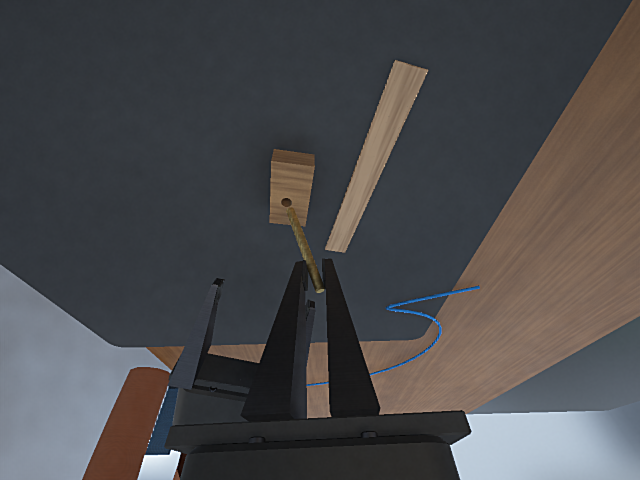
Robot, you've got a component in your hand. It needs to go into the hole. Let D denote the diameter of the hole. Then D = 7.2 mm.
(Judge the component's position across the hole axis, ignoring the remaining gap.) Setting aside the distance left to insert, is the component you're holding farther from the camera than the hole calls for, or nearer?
Farther
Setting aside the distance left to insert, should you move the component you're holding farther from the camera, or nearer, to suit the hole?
Nearer
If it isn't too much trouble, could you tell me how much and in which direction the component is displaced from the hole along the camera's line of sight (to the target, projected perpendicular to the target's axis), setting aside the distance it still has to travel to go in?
2.5 mm away from the camera
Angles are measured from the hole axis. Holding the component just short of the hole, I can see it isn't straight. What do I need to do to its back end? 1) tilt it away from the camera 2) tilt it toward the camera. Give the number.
2
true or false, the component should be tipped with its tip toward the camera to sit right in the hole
false
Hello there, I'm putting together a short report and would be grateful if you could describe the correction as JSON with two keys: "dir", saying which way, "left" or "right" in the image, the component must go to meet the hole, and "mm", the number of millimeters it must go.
{"dir": "left", "mm": 2.6}
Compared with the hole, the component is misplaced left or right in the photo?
Right
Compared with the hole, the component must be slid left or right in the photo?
Left
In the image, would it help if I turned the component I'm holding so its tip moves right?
Yes
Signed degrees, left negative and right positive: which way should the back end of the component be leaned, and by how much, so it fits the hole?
-19°
